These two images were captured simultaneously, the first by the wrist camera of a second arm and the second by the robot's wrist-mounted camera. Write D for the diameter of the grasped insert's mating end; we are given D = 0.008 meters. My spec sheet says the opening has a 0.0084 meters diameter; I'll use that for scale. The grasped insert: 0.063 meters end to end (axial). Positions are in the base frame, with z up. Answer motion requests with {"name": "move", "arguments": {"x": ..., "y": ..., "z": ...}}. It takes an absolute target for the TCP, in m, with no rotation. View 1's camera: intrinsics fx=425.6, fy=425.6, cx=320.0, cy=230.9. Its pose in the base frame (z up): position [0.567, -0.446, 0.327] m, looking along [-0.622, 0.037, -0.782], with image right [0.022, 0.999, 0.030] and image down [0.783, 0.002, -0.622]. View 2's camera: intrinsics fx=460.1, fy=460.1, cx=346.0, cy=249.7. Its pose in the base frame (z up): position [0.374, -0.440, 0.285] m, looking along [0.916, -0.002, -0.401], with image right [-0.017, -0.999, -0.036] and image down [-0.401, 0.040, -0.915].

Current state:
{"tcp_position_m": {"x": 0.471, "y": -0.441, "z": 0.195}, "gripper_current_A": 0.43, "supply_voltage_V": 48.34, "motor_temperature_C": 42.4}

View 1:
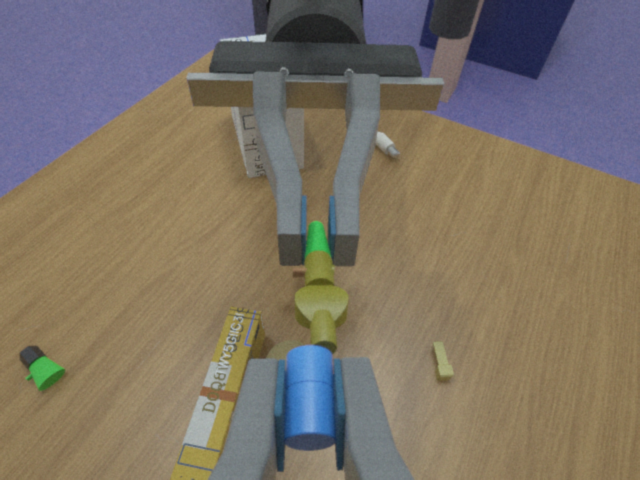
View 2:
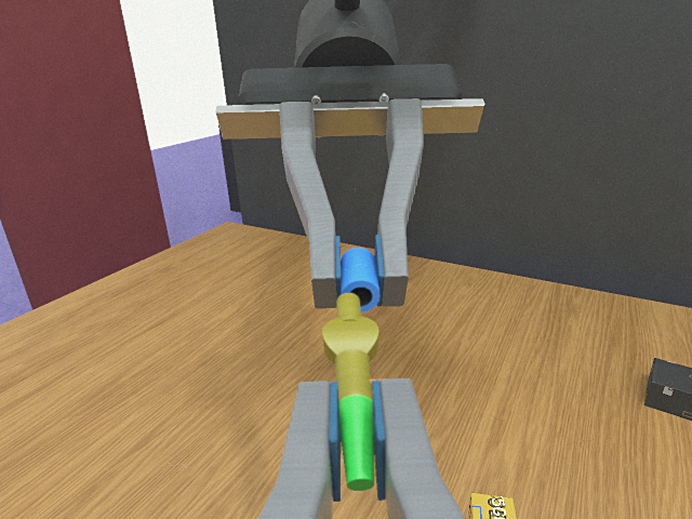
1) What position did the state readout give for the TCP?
{"x": 0.471, "y": -0.441, "z": 0.195}
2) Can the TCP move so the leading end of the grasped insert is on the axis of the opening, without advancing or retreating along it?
{"name": "move", "arguments": {"x": 0.471, "y": -0.445, "z": 0.195}}
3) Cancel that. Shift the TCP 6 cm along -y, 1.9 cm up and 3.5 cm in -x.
{"name": "move", "arguments": {"x": 0.436, "y": -0.501, "z": 0.214}}
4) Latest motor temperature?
42.4 C
